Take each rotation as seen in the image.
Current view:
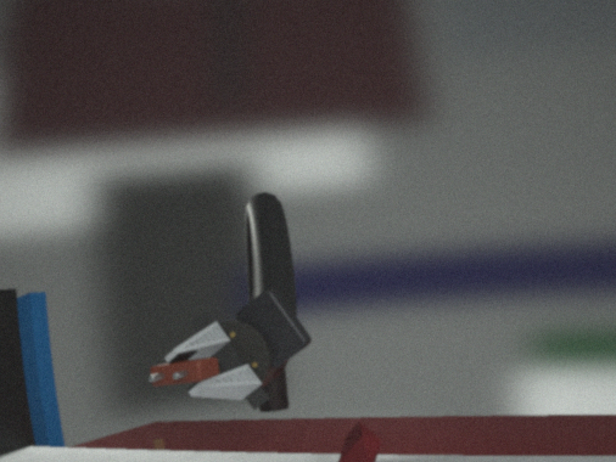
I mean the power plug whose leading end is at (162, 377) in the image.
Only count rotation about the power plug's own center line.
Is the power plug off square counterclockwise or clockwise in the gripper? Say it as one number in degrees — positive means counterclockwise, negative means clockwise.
-31.4
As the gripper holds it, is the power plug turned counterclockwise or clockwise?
clockwise
